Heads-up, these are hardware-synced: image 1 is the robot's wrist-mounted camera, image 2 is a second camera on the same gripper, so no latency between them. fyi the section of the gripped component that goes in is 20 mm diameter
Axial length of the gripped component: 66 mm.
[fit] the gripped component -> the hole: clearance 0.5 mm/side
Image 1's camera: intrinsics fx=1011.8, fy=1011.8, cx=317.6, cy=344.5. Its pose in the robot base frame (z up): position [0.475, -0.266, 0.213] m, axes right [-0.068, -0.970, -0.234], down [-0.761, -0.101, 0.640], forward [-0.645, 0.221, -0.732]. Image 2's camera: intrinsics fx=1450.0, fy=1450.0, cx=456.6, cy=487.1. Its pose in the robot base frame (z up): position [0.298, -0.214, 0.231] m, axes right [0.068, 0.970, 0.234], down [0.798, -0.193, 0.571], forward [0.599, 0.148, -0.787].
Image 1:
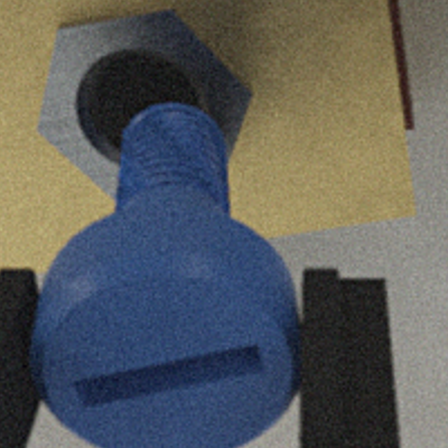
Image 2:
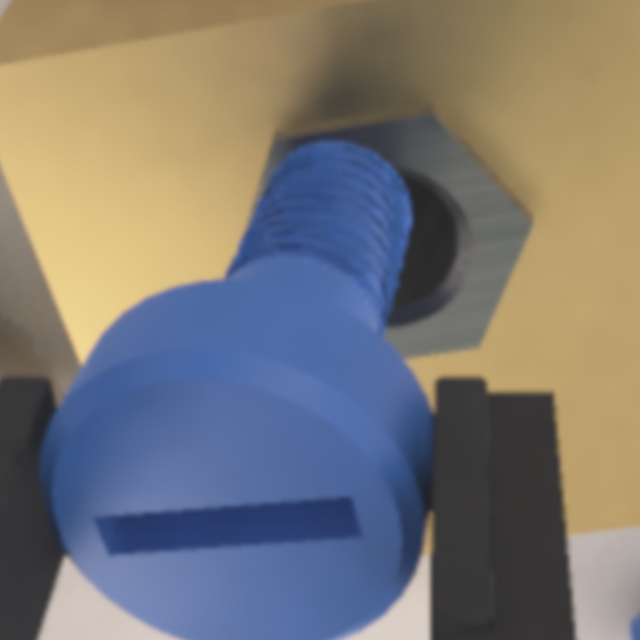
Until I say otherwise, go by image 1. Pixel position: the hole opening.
[143, 113]

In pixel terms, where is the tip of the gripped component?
[174, 149]

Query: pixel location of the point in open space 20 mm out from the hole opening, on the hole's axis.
[127, 165]

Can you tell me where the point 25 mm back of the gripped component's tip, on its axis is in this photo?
[172, 219]

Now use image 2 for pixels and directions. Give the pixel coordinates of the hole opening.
[381, 249]

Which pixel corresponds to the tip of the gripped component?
[339, 207]

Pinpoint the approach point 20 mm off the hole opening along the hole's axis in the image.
[374, 328]

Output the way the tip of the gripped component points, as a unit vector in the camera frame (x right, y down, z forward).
[0.10, -0.62, 0.78]

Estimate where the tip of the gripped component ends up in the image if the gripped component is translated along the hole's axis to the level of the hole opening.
[339, 203]

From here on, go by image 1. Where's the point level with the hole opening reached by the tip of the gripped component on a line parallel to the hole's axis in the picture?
[175, 146]

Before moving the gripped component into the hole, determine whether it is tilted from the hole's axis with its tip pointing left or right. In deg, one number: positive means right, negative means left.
-5.5

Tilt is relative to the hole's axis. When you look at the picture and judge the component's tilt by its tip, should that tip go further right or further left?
The tip should go further right.

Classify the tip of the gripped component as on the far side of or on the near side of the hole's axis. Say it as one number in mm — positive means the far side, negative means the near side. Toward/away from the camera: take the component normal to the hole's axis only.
4.8

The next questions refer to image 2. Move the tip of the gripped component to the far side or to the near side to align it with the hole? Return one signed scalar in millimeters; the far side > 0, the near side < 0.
6.0
